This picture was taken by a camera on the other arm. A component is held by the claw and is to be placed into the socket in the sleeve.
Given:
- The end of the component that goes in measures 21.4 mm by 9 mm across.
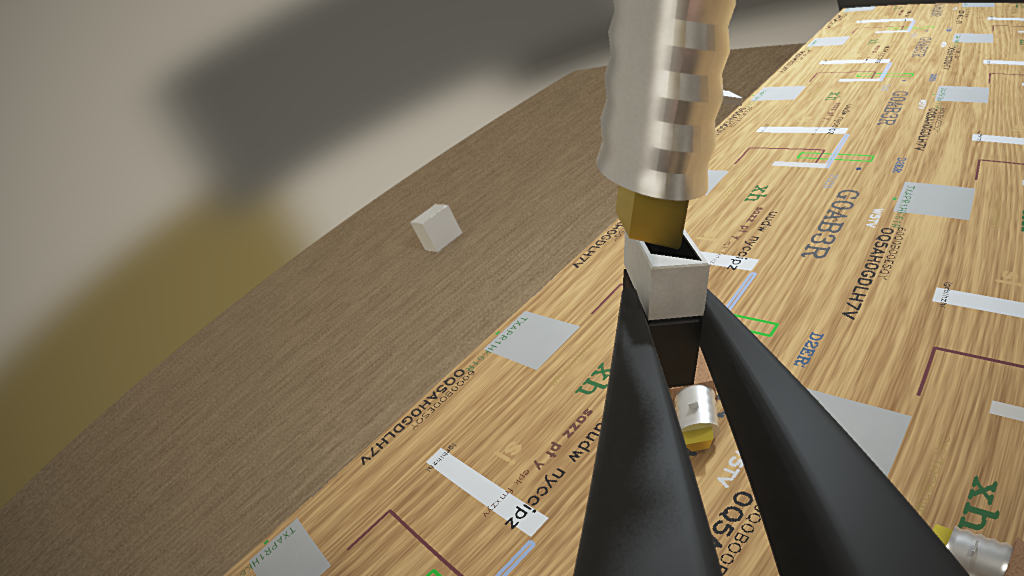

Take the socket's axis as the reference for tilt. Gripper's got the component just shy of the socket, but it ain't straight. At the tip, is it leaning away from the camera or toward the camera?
Toward
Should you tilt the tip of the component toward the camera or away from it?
away
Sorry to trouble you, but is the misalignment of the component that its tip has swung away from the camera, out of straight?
No
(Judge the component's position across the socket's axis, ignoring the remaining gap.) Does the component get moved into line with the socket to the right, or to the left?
right
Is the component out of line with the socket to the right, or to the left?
left
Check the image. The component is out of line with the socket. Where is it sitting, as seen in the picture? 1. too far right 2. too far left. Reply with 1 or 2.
2
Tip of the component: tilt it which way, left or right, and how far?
5.9° to the right
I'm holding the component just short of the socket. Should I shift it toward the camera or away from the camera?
I should shift it away from the camera.
